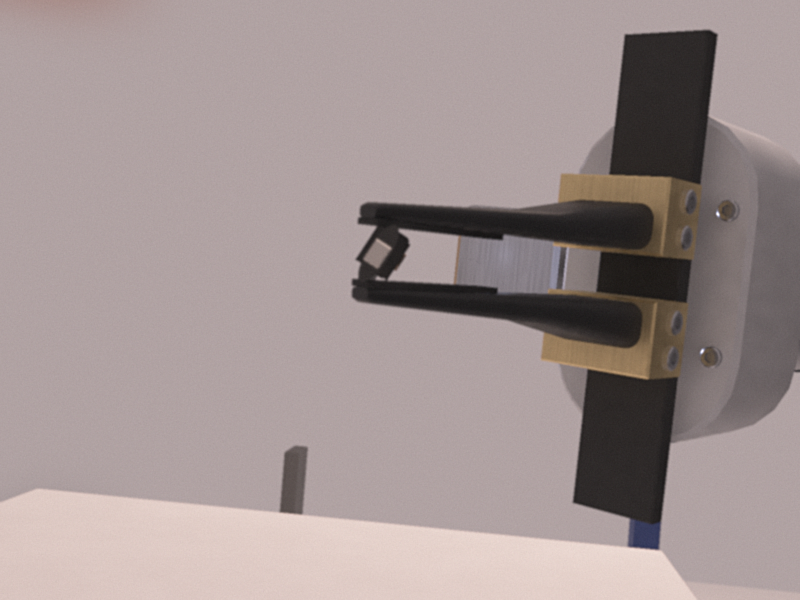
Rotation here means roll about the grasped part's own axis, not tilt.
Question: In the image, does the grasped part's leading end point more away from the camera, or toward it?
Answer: toward

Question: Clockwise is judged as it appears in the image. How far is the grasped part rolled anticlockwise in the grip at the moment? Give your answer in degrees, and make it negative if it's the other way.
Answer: -28
